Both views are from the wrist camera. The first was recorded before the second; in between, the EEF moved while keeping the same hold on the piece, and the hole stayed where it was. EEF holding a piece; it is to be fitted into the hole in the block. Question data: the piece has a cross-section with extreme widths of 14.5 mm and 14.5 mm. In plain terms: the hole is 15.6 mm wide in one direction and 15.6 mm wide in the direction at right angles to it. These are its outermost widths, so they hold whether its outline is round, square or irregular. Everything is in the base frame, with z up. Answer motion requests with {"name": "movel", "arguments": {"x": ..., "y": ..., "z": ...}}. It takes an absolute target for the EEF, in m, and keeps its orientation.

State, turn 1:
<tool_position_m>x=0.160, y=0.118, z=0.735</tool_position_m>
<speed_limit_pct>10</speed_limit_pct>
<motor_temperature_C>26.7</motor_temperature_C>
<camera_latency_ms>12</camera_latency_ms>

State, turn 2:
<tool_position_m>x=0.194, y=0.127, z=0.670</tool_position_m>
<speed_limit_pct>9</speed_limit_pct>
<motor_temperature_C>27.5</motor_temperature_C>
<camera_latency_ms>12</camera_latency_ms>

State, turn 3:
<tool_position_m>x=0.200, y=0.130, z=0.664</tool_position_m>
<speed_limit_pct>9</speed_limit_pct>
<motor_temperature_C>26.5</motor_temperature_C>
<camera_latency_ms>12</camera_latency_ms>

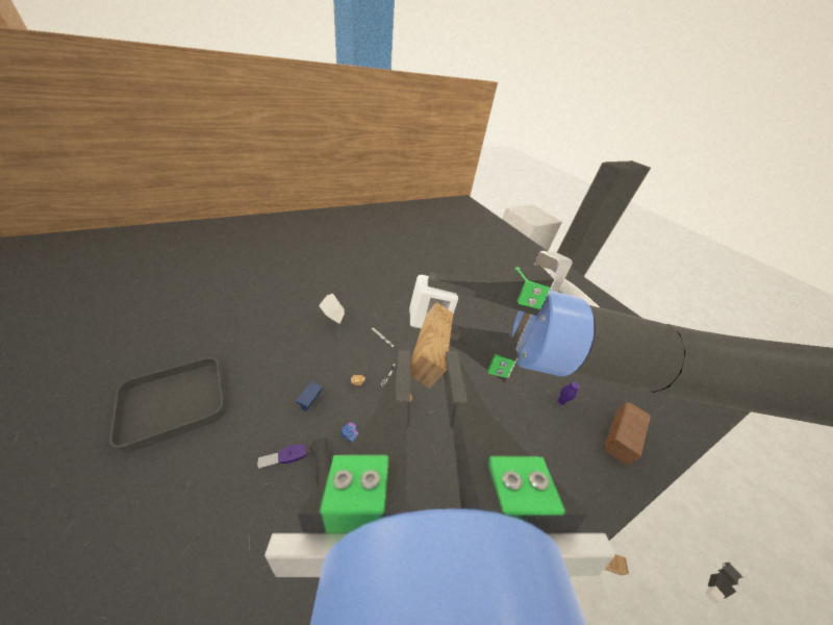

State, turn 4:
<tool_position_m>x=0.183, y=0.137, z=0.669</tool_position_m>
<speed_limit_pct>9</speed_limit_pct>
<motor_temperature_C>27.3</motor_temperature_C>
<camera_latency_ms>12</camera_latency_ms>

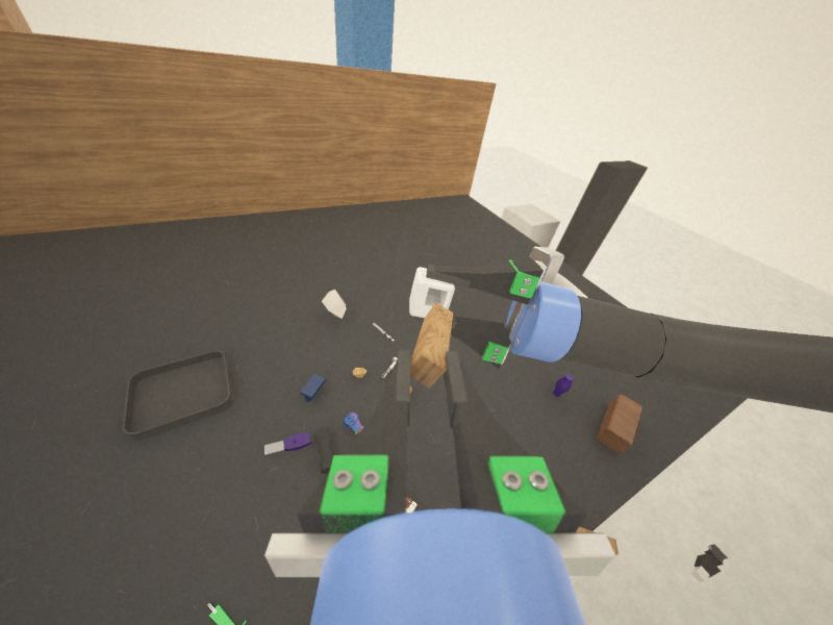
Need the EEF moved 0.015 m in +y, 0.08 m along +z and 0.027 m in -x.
{"name": "movel", "arguments": {"x": 0.156, "y": 0.152, "z": 0.749}}
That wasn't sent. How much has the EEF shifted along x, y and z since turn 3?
x=-0.017, y=0.007, z=0.005
